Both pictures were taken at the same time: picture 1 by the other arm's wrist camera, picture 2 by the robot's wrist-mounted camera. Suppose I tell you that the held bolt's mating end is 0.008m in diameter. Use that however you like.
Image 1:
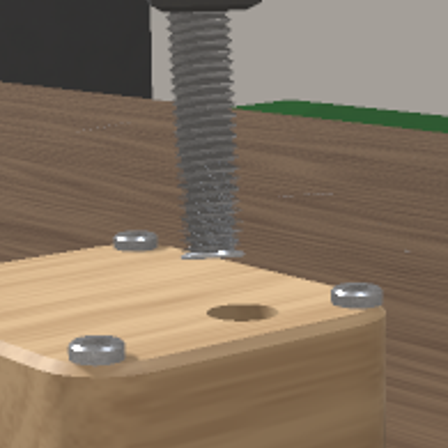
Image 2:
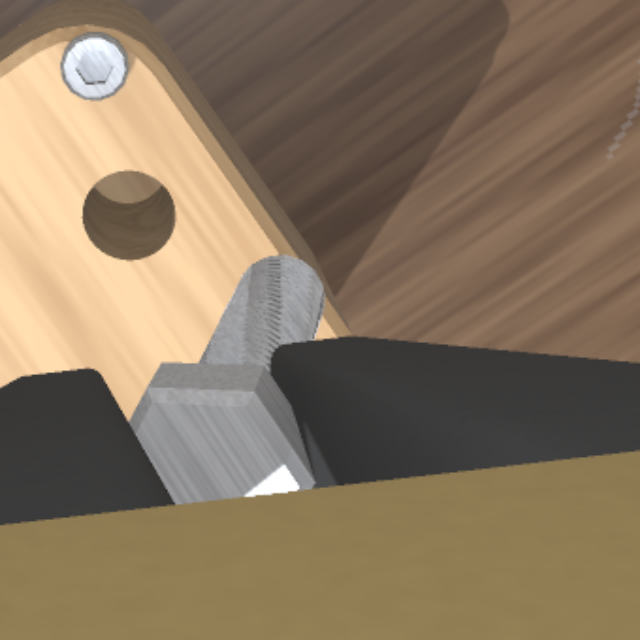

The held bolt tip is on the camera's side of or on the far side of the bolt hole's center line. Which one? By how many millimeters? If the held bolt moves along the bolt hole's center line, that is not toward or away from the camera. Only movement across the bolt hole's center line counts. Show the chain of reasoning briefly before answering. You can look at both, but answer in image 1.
Image 1: tip at x=212, y=258, bolt hole at x=242, y=312
Image 2: tip at x=282, y=294, bolt hole at x=128, y=215
Let g be the gap along the axis, d the offset away from image 1's camera, and s the offset to the right in image 1
s ≈ -3.6 mm
In image 1 it looks 6.5 mm out along the axis: 0.97 g + 0.24 d = 6.5
In image 2 it looks 13.8 mm across the axis (right is positive): -0.99 d + 0.12 s = 13.8
Solving: g = 10.3 mm, d = -14.4 mm
Answer: Camera's side, 14.4 mm
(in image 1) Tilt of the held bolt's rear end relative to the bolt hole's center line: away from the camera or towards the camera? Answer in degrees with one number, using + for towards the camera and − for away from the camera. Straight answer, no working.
-13
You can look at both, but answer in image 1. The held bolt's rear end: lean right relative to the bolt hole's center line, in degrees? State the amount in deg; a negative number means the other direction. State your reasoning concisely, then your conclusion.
Tip at x=212, y=258
20 mm back along its center line: x=202, y=92
If it were straight, that would be at x=210, y=92
The difference has a component of 7.7 px left
At about 8.38 px/mm, that's 7.7 / 8.38 = 0.9 mm
Its rear end leans asin(0.9 / 20) = 3° that way, so its tip points right
Answer: -3
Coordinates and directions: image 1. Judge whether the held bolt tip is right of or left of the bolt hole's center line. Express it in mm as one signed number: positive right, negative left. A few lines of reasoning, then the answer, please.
Tip at x=212, y=258, bolt hole at x=242, y=312
Gap along the axis ≈ 10.3 mm
Pushed straight in, it lands at x=214, y=341
Its miss has a component of 29.1 px left
Scale that way ≈ 8.0 px/mm
Offset = 29.1 / 8.0 = 3.6 mm
Answer: -3.6
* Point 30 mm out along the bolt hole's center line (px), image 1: x=239, y=81
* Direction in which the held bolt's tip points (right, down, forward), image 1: [0.06, 1.00, -0.06]
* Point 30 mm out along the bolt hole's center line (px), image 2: x=131, y=302
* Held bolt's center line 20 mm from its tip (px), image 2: x=251, y=368
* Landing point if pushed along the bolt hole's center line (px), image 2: x=271, y=265
